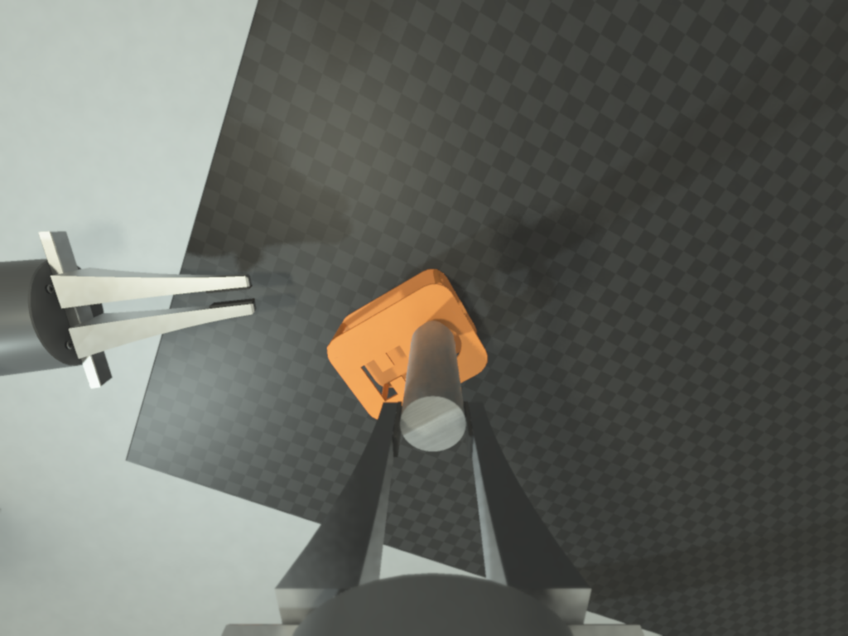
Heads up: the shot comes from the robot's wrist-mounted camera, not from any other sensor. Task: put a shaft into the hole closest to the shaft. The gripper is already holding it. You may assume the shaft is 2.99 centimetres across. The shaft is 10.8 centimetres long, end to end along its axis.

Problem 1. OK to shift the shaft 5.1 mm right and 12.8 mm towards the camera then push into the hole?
Not yet. That move goes the wrong way. Tilt the shaft's back end 2 degrees right, pivoting on its tip. Move the shaft 5.1 mm right and 12.8 mm away from the camera. Then slide it straight in.
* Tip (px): [432, 332]
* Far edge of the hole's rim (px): [444, 364]
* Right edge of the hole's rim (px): [461, 344]
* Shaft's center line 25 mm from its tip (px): [432, 347]
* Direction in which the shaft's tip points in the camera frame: [0.00, -0.35, 0.94]
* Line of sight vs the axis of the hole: 23 degrees
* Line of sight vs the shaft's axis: 23 degrees
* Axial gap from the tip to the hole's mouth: 2.0 mm
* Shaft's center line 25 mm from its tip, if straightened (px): [434, 346]
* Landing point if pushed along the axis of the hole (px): [432, 331]
